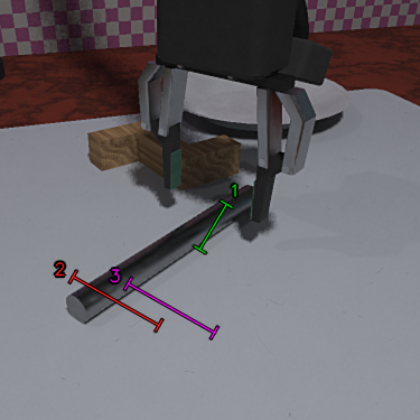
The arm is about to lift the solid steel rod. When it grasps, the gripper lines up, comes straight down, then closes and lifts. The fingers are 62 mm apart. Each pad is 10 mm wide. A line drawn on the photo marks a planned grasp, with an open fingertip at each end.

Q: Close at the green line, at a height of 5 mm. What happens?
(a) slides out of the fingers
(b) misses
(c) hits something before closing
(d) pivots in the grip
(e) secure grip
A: c
